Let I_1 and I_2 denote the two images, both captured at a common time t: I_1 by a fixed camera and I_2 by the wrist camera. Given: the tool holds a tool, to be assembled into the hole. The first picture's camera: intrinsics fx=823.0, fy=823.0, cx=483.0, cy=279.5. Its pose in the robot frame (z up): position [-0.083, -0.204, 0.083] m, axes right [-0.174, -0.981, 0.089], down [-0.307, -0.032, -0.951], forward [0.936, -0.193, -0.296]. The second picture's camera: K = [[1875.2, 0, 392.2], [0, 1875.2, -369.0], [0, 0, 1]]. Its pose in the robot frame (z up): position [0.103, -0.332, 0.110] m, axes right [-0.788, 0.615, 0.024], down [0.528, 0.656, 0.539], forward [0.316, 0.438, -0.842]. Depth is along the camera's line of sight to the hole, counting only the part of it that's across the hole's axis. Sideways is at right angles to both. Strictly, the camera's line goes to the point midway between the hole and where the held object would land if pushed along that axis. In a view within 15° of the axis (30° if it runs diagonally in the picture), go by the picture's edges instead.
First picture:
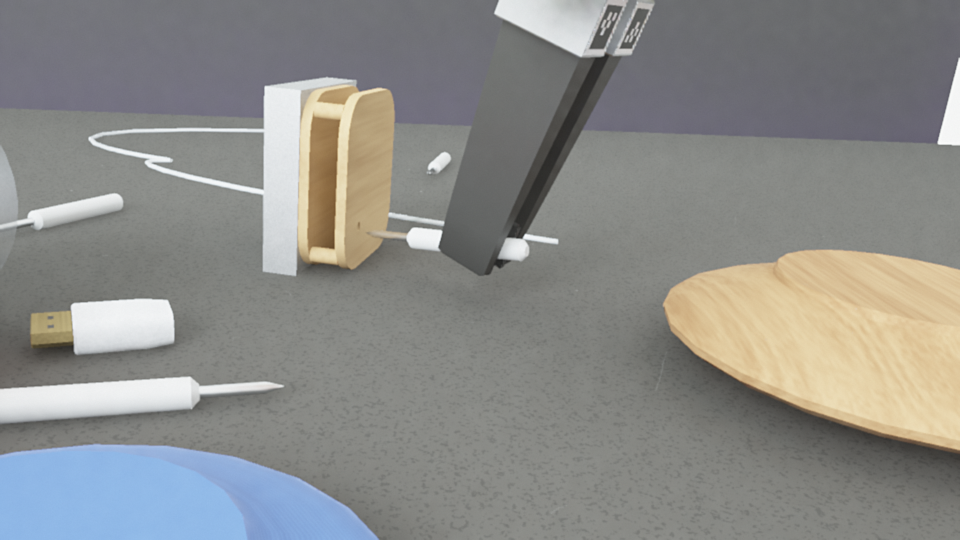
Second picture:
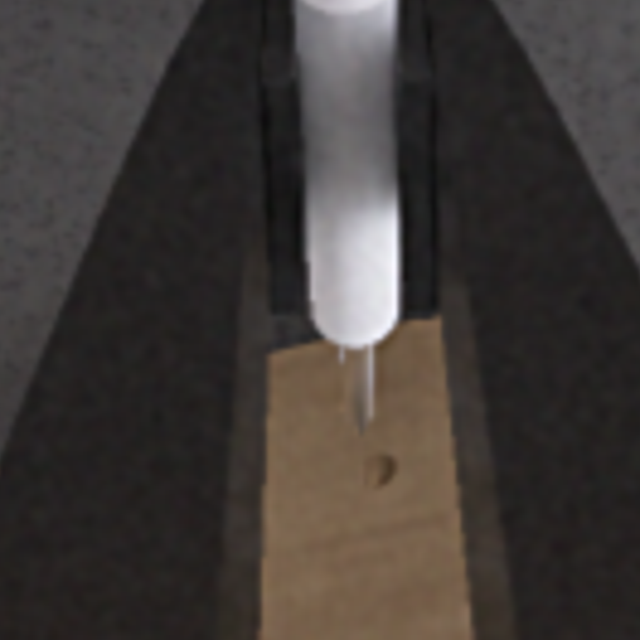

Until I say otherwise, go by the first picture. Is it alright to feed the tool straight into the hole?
No. Tilt the tool's rear end 19 degrees farther from the camera, pivoting on its tip. Move the tool 1.9 mm up in the image and 1.4 mm closer to the camera. Then push it straight in.
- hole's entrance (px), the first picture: [358, 226]
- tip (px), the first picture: [365, 232]
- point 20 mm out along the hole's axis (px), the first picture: [415, 233]
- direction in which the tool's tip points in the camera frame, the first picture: [-0.89, -0.12, 0.44]
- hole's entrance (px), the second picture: [378, 470]
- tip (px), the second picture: [359, 435]
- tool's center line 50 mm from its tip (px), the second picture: [346, 61]
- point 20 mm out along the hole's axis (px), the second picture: [295, 330]
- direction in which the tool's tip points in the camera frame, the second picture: [0.01, 0.79, 0.62]
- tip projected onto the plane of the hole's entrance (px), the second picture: [367, 449]
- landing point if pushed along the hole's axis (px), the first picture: [359, 231]
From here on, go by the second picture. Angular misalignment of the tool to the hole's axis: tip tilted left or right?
left
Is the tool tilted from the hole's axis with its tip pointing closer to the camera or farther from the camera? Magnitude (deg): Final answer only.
farther, 13 degrees
